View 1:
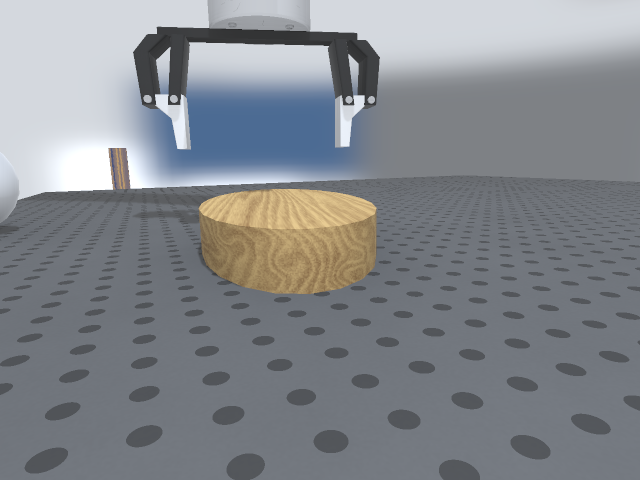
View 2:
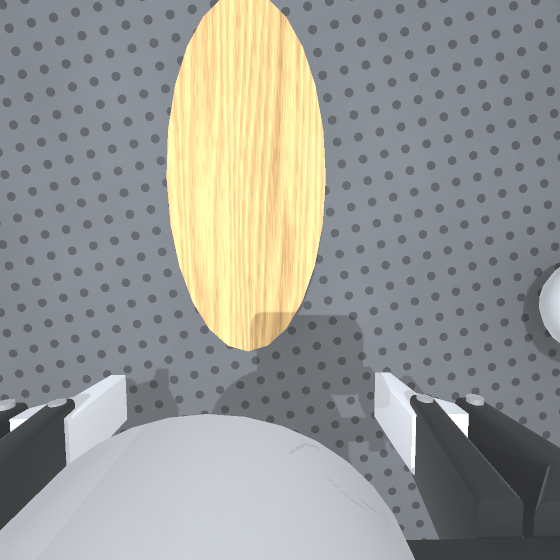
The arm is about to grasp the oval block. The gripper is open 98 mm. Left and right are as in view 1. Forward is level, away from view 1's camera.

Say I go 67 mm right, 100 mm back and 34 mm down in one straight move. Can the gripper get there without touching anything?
No.
